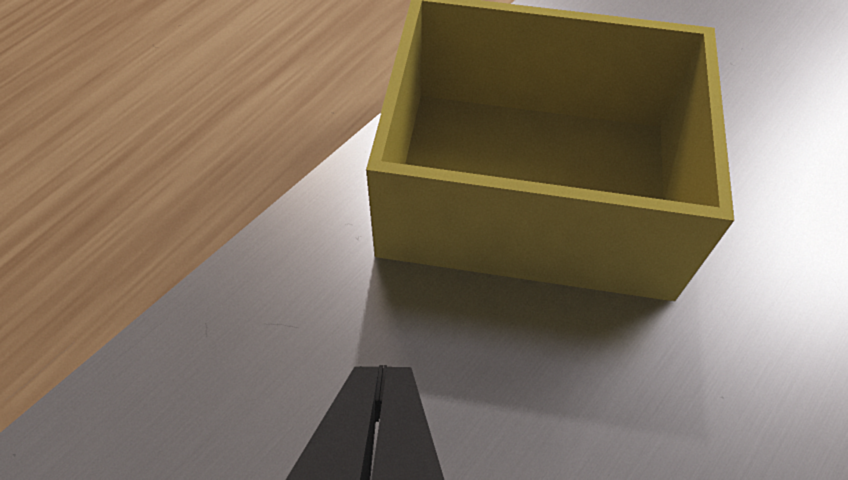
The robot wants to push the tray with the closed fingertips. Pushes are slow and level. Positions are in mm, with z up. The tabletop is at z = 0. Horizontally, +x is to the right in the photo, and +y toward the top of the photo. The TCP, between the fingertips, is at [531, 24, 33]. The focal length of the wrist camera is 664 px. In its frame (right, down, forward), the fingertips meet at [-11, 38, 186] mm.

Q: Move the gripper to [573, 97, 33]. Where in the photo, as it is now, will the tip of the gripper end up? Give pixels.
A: [515, 171]

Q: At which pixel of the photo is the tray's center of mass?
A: [539, 154]

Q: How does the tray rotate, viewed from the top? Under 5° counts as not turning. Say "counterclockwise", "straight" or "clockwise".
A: straight
